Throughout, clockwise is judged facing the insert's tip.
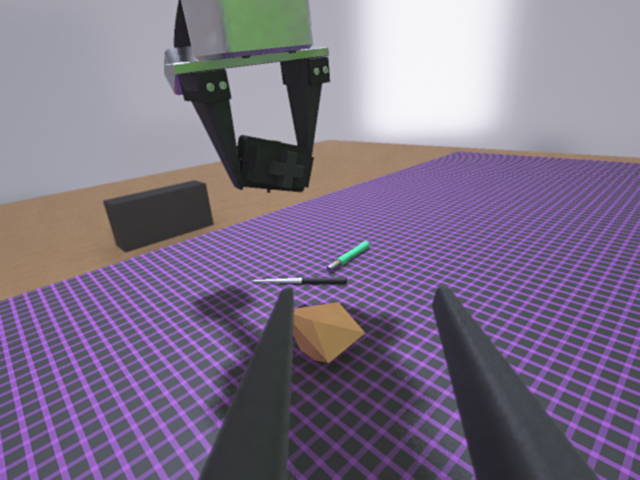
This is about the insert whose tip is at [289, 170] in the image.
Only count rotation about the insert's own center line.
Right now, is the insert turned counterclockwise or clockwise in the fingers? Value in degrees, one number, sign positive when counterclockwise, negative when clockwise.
-21
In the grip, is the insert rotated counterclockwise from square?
no
